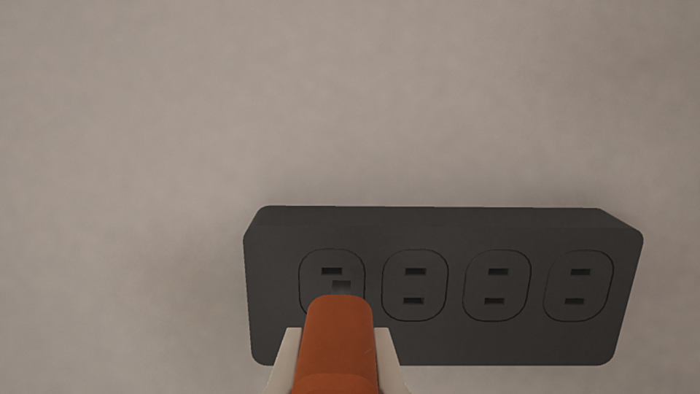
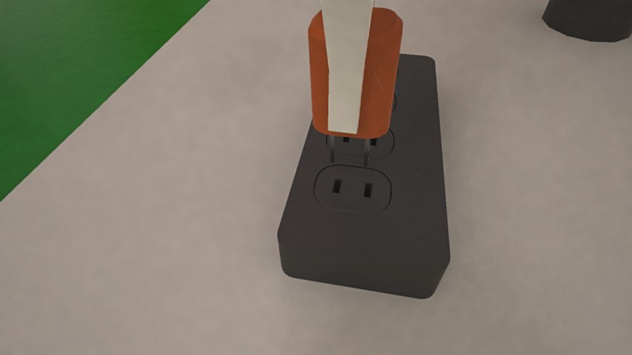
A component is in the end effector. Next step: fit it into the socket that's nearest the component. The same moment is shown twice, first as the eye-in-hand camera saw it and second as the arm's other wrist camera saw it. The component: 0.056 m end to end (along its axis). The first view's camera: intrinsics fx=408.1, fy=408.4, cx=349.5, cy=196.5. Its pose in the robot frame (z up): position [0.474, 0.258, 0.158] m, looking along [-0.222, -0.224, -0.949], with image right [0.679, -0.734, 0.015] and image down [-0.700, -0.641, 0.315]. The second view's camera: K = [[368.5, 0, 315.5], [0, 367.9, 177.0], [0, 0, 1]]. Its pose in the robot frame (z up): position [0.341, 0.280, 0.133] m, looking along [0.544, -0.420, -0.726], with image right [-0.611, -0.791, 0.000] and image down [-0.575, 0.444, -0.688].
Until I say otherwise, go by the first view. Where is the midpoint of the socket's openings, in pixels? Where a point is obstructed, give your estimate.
x=331, y=286
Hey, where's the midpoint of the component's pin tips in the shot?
x=341, y=298
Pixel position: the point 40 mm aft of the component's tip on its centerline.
x=336, y=379
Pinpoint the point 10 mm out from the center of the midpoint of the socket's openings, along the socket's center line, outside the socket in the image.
x=331, y=300
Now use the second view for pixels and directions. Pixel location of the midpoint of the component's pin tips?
x=349, y=159
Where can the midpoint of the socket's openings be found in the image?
x=352, y=187
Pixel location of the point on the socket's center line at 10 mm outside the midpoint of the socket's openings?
x=354, y=170
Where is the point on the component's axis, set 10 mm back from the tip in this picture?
x=350, y=140
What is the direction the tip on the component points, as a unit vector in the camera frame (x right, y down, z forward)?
[0.04, 0.67, 0.74]
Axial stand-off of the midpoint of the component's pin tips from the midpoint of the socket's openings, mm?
12.0 mm
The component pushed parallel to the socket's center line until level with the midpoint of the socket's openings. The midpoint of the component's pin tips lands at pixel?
x=347, y=180
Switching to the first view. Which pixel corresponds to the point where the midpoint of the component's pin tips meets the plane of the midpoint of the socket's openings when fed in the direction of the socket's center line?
x=341, y=280
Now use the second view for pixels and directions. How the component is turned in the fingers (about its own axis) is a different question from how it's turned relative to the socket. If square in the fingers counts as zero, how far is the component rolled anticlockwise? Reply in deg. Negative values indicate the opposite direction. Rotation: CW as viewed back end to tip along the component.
0
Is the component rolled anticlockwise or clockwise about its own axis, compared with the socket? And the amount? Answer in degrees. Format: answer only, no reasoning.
0°
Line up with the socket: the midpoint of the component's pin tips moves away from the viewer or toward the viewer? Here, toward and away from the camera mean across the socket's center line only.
Toward
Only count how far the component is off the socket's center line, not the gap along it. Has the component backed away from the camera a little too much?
Yes
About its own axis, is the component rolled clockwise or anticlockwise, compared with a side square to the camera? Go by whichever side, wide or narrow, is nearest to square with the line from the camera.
Clockwise
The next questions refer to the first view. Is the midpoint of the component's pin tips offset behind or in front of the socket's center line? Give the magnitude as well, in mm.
In front, 2.5 mm
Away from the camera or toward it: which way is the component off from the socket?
toward
